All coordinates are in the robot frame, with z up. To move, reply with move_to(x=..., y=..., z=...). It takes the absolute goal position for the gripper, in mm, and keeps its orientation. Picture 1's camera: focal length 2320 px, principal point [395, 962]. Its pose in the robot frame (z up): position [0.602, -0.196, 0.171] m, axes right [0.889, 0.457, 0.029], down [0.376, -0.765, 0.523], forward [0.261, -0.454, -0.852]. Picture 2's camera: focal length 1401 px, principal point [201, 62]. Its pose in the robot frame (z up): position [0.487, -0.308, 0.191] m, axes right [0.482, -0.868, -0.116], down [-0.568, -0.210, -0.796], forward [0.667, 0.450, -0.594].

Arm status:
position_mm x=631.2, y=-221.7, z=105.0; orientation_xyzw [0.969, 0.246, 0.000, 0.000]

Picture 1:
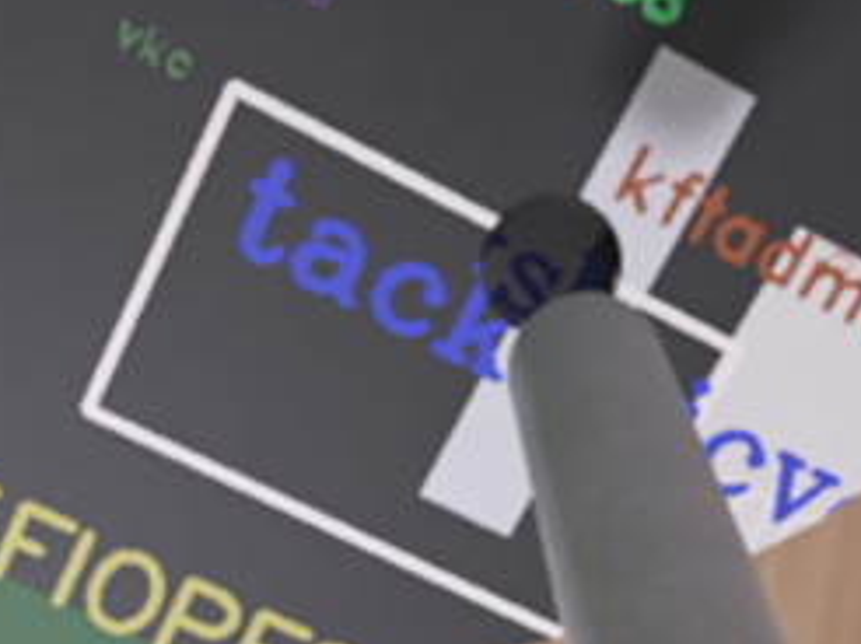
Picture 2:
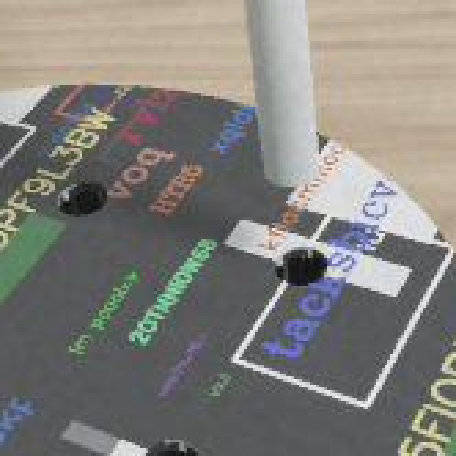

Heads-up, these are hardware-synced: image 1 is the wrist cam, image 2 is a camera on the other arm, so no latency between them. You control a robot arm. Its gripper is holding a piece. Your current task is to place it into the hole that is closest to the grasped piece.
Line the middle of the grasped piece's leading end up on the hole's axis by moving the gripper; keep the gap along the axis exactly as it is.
move_to(x=631.2, y=-221.7, z=105.0)

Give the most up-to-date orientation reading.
[0.969, 0.246, 0.000, 0.000]
